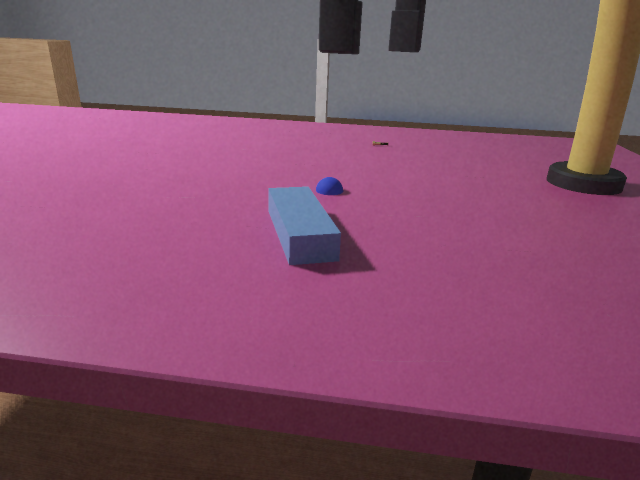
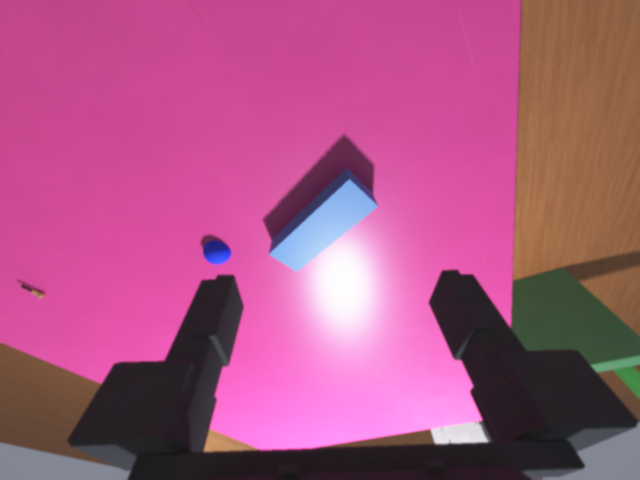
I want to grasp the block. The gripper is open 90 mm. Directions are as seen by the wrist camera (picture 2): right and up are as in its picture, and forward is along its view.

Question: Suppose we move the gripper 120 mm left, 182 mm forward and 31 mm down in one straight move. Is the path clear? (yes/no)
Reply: yes

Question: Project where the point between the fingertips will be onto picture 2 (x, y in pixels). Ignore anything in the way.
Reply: [225, 285]

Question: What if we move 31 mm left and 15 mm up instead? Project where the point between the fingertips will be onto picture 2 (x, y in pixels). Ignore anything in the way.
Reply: [269, 256]

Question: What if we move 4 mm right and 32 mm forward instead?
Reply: [340, 278]

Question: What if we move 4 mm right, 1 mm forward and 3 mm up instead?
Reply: [346, 283]

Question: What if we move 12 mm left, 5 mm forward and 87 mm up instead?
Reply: [311, 105]
